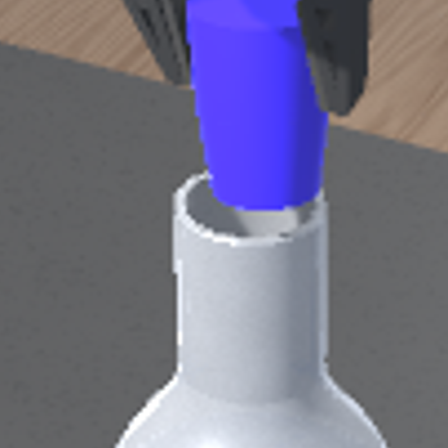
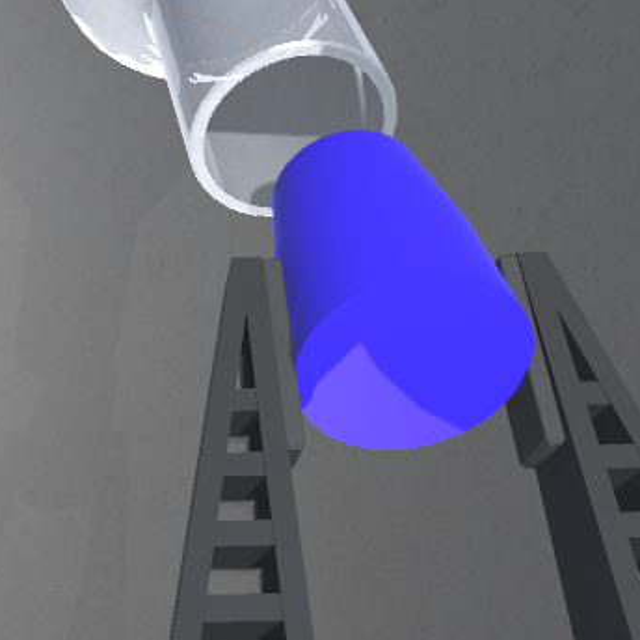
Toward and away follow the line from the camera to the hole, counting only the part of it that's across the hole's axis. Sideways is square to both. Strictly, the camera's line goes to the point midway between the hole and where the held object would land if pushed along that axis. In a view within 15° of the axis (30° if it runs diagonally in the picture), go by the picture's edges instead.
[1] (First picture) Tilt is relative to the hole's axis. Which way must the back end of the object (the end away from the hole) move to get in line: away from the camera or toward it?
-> Toward it
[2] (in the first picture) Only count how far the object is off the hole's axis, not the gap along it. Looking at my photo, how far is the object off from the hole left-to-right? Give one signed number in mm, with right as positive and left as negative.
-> +3 mm
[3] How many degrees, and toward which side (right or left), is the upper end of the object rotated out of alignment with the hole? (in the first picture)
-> 2° to the left
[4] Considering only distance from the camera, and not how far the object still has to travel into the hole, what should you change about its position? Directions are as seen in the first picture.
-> Move it farther from the camera
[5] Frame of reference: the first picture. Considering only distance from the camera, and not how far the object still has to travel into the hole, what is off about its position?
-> It is too close to the camera
